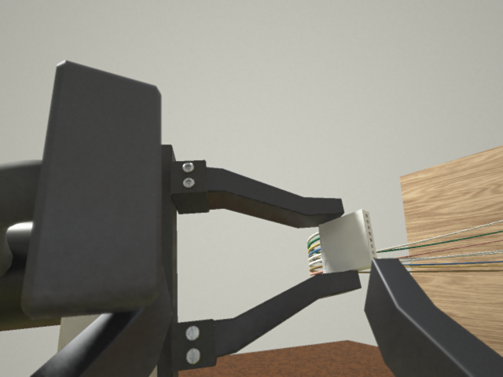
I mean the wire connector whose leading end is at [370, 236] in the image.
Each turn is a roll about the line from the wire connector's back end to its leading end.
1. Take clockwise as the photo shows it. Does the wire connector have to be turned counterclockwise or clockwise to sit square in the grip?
counterclockwise

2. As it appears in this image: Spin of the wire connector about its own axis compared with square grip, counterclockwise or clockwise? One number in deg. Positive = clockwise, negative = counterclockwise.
7

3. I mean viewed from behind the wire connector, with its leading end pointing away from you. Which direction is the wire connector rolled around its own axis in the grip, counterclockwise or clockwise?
counterclockwise

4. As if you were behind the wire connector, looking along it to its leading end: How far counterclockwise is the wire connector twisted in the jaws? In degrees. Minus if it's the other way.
7
